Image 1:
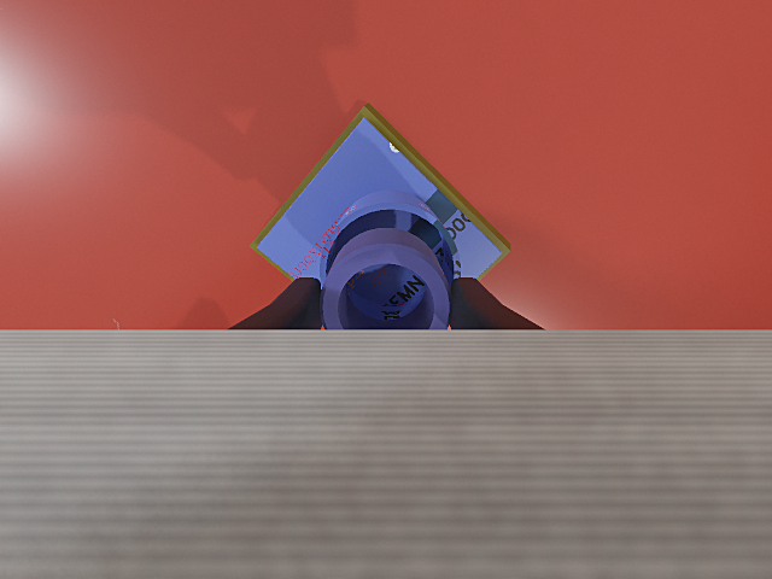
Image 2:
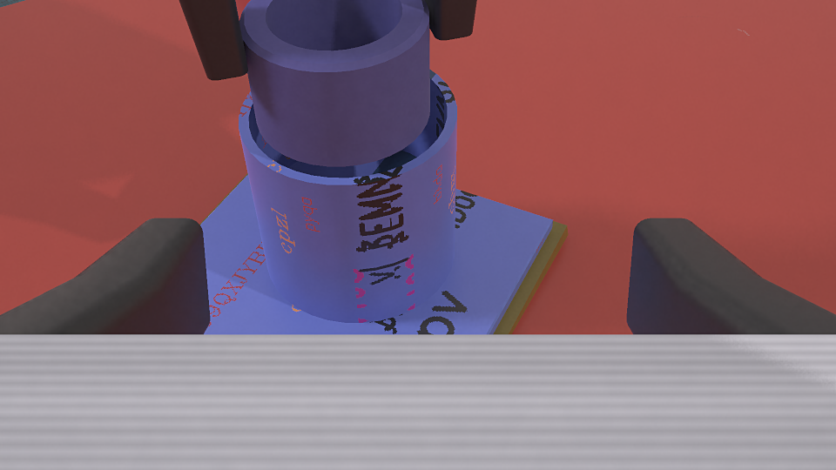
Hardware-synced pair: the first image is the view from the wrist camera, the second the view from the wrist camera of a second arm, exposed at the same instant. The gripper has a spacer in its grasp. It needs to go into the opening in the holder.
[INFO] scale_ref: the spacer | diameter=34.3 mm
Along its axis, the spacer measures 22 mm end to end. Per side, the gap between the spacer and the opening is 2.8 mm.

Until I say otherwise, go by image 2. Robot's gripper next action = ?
Shift the spacer 2.4 mm away from the camera. Then slide it straight in.
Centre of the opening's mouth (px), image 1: (390, 274)
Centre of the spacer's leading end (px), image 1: (386, 283)
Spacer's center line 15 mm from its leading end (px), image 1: (386, 300)
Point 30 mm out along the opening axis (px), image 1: (391, 310)
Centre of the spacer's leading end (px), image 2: (343, 109)
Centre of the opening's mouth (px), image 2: (348, 111)
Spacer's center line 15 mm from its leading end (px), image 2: (337, 44)
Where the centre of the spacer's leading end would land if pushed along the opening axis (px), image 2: (344, 119)
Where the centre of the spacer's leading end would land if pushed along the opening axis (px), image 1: (386, 280)
